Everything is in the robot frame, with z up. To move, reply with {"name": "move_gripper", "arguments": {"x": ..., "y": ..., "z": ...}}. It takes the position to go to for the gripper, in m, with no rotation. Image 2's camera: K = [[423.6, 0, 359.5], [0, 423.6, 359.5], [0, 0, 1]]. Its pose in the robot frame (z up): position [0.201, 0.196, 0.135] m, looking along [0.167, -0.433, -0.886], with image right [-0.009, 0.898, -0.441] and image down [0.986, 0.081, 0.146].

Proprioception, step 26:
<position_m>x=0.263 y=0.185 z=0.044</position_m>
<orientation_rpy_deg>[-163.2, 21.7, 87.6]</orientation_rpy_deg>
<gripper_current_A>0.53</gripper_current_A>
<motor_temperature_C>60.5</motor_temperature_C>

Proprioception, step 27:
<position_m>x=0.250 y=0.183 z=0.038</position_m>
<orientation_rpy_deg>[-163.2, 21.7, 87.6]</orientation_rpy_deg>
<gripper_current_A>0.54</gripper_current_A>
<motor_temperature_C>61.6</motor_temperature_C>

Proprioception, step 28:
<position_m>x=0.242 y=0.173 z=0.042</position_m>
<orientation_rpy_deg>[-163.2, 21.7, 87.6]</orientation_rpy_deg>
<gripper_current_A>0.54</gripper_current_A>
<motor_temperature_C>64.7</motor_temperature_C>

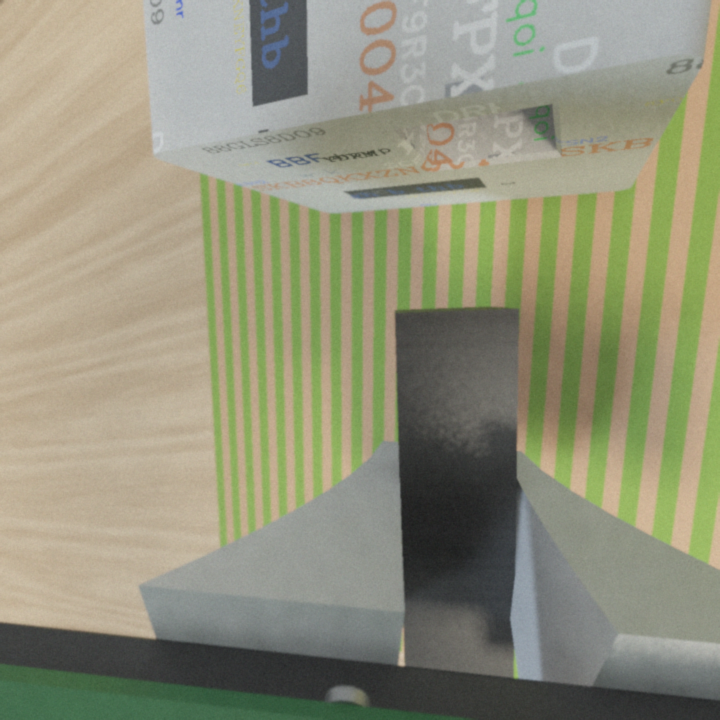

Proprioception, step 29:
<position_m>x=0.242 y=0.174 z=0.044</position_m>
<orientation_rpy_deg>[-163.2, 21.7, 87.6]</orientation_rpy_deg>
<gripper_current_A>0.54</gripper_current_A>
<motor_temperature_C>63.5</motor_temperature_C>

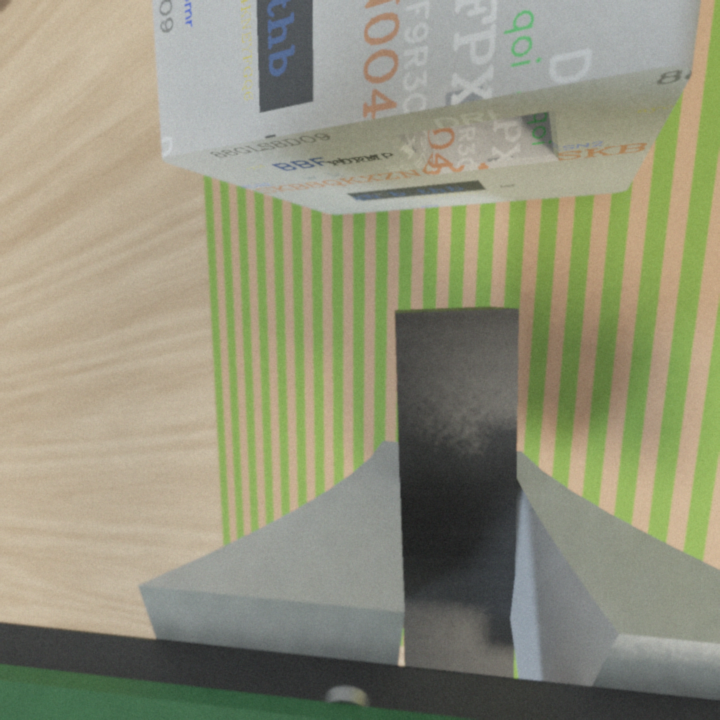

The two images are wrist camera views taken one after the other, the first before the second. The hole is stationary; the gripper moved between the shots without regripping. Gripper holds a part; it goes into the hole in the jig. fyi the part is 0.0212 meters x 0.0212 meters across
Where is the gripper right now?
x=0.242 y=0.174 z=0.044
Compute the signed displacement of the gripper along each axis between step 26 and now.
x=-0.021 y=-0.011 z=0.000
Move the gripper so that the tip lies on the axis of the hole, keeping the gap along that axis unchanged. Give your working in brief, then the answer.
Now at x=0.242 y=0.174 z=0.044
Move by x=0.000 y=0.004 z=0.000
x: 0.242 + 0.000 = 0.242
y: 0.174 + 0.004 = 0.178
z: 0.044 + 0.000 = 0.044
Final answer: {"name": "move_gripper", "arguments": {"x": 0.242, "y": 0.178, "z": 0.044}}
